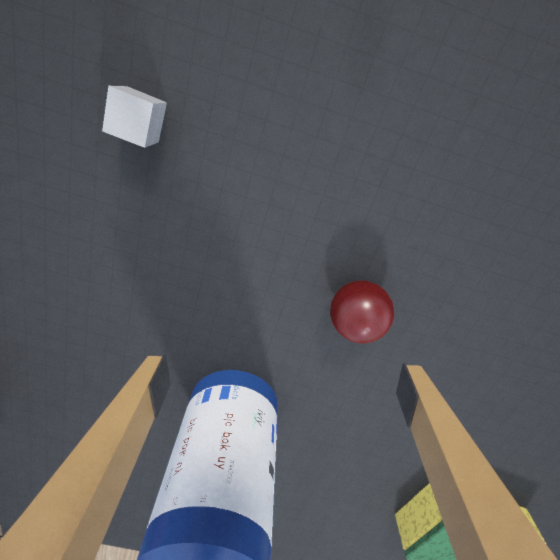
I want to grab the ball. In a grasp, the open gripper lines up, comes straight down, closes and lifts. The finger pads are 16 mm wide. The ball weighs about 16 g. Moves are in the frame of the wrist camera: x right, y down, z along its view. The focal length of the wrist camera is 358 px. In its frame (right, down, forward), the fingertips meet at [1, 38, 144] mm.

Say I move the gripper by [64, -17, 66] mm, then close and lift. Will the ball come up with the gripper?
Yes.

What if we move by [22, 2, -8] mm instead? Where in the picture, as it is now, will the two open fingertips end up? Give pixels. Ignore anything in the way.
[220, 379] and [464, 388]

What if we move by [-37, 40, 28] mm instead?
[110, 437] and [302, 445]

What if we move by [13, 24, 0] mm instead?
[199, 428] and [431, 437]

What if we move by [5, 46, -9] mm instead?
[173, 495] and [420, 506]

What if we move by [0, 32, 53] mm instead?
[197, 403] and [366, 410]
